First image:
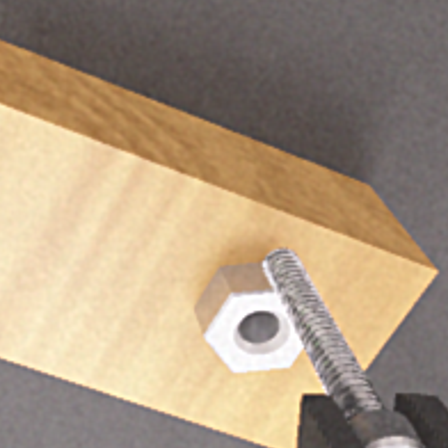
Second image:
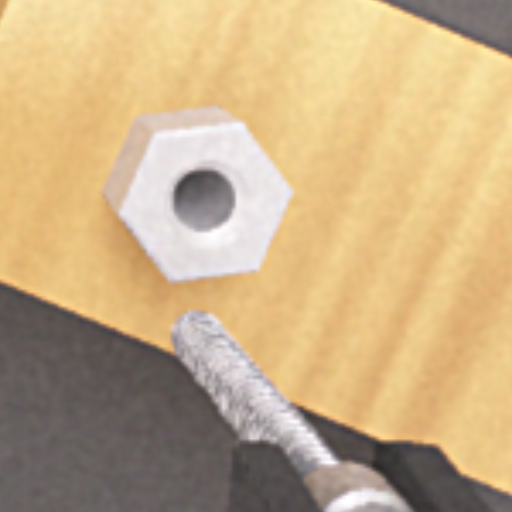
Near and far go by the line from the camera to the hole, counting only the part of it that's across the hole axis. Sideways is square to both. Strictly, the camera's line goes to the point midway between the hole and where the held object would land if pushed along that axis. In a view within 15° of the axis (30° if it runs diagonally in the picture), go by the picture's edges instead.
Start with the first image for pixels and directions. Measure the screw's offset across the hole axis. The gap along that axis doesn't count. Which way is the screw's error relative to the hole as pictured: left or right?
Right
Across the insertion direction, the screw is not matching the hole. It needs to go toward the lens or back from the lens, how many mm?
Back from the lens, 10 mm.
